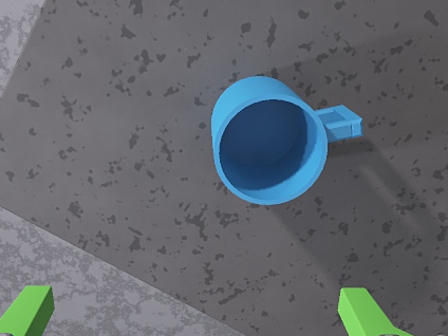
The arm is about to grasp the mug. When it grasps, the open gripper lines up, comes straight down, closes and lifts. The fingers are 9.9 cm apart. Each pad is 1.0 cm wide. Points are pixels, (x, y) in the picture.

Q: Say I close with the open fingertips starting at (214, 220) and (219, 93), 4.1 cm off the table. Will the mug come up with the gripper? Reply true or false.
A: false
